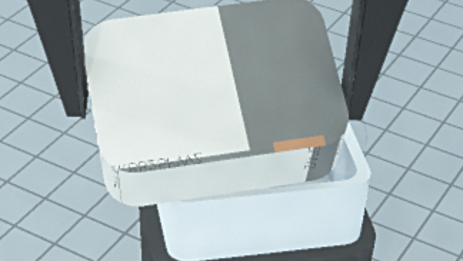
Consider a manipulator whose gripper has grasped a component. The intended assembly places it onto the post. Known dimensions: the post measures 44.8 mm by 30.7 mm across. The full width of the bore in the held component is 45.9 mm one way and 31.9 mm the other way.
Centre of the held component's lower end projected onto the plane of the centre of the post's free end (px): (212, 158)
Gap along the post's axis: 9.9 mm

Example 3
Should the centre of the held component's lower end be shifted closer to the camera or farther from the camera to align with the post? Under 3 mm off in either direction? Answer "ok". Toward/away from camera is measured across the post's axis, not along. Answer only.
Farther
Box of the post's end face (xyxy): [148, 99, 376, 204]
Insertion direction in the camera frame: [-0.03, 0.64, 0.77]

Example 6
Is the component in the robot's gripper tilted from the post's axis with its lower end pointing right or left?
Left

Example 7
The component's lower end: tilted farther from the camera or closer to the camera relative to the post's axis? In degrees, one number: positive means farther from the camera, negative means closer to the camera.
+22

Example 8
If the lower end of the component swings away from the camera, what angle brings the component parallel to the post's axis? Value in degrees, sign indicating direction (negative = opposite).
-22

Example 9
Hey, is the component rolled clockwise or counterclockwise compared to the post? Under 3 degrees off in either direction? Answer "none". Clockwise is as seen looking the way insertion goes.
none

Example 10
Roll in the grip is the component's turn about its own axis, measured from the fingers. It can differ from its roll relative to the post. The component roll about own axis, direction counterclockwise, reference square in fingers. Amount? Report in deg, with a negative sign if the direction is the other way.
+10
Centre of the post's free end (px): (258, 148)
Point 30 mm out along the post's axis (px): (267, 23)

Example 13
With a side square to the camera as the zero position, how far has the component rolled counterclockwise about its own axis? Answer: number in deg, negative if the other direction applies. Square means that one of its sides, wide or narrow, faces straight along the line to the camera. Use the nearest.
+13
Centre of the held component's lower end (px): (212, 120)
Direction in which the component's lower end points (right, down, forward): [-0.05, 0.30, 0.95]
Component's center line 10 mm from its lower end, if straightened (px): (213, 79)
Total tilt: 22 degrees
